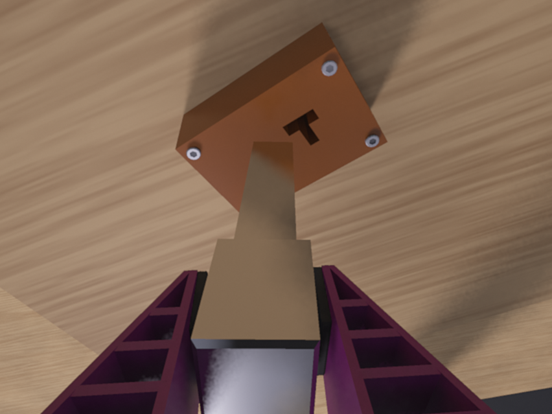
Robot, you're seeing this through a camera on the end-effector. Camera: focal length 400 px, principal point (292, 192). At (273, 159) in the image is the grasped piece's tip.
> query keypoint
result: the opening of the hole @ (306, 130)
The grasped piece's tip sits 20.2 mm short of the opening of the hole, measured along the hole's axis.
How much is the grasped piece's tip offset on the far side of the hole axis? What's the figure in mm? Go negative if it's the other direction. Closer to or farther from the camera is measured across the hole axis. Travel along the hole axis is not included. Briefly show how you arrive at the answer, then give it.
Tip at (273, 159), hole at (306, 130)
Gap along the axis ≈ 20.2 mm
Pushed straight in, it lands at (270, 132)
Its miss has a component of 4.5 px closer to the camera
Scale that way ≈ 2.05 px/mm
Offset = 4.5 / 2.05 = 2.2 mm
=> -2.2

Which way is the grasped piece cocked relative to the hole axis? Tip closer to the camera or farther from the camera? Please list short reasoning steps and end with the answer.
Tip at (273, 159)
50 mm back along its center line: (267, 231)
If it were straight, that would be at (283, 258)
The difference has a component of 25.6 px closer to the camera
At about 2.48 px/mm, that's 25.6 / 2.48 = 10.3 mm
Its back end leans asin(10.3 / 50) = 12° that way, so its tip points farther from the camera
=> farther

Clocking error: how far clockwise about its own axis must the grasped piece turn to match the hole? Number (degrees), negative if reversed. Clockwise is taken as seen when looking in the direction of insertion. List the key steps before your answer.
Across its tip, its midline runs from (254, 159) to (292, 160)
Matched to the hole, that would run from (257, 169) to (289, 150)
So it's rolled about 34° clockwise
=> -34

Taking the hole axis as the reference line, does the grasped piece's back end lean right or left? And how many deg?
left, 3°

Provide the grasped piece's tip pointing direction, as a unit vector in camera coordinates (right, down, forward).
[-0.01, -0.47, 0.88]

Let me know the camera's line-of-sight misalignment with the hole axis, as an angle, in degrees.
31°
